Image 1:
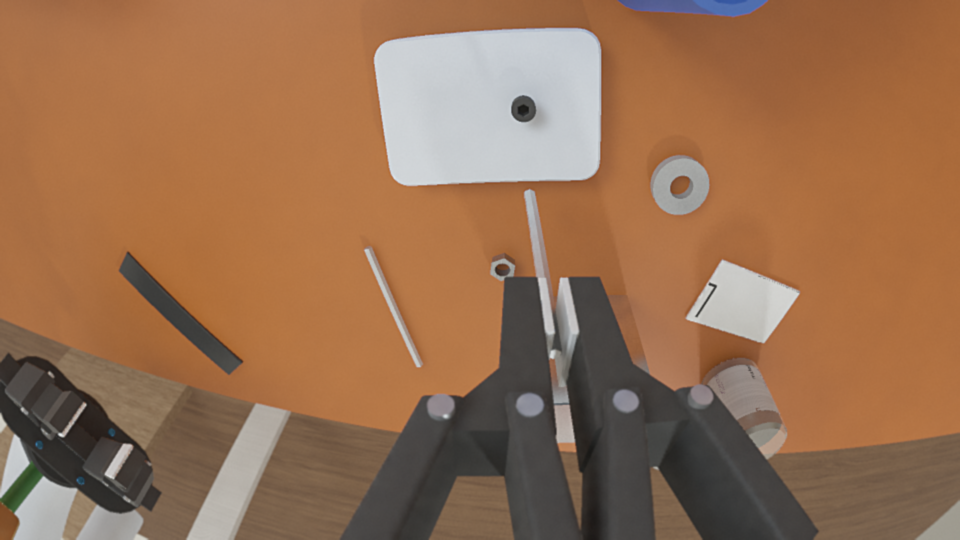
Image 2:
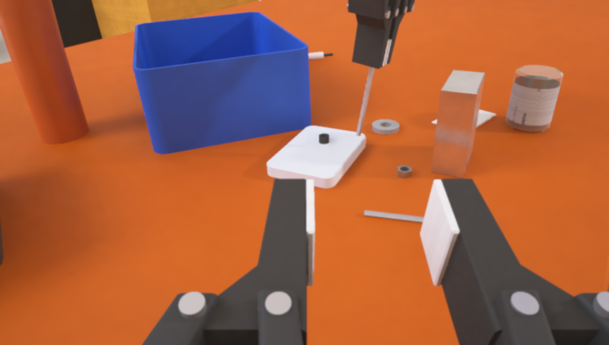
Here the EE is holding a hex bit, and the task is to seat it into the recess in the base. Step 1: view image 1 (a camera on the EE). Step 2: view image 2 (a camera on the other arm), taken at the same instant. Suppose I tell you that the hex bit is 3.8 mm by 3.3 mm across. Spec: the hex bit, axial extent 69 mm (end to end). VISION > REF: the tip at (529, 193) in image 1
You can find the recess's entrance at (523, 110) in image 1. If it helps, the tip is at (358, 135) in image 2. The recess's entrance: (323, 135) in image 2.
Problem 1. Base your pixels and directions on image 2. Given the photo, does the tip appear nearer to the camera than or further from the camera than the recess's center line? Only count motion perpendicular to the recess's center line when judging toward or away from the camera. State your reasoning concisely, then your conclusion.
Image 2: tip at (358, 135), recess at (323, 135)
Image 1: tip at (529, 193), recess at (523, 110)
Let g be the gap along the axis, d the offset away from image 2's camera, and s the offset to the right in image 2
s ≈ 26.4 mm
In image 2 it looks -0.5 mm out along the axis: 0.9 g + 0.43 d - 0.02 s = -0.5
In image 1 it looks 1.6 mm across the axis (right is positive): 0.92 d + 0.4 s = 1.6
Solving: g = 4.7 mm, d = -9.7 mm
Final answer: Nearer
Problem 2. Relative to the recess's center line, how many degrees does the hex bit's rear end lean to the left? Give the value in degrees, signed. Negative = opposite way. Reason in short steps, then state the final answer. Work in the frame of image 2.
Tip at (358, 135)
50 mm back along its center line: (371, 70)
If it were straight, that would be at (359, 70)
The difference has a component of 12.0 px to the right
At about 1.44 px/mm, that's 12.0 / 1.44 = 8.3 mm
Its rear end leans asin(8.3 / 50) = 10° that way, so its tip points to the left
Final answer: -10
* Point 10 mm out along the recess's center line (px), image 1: (523, 117)
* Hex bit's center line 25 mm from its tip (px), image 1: (536, 237)
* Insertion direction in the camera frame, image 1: [0.08, -0.53, 0.84]
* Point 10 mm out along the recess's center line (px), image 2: (323, 123)
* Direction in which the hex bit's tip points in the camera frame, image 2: [-0.12, 0.86, 0.50]
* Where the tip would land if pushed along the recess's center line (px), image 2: (358, 140)
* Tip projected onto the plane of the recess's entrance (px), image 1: (529, 188)
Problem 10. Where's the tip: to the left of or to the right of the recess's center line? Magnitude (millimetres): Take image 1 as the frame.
1.1 mm right
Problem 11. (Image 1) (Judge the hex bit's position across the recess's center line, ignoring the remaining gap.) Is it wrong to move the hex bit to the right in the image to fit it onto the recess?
Yes
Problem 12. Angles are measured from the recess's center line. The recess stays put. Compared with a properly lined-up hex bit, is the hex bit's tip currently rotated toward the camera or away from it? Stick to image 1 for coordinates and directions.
The tip is rotated 9° toward the camera.
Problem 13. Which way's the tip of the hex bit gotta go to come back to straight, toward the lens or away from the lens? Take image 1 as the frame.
Away
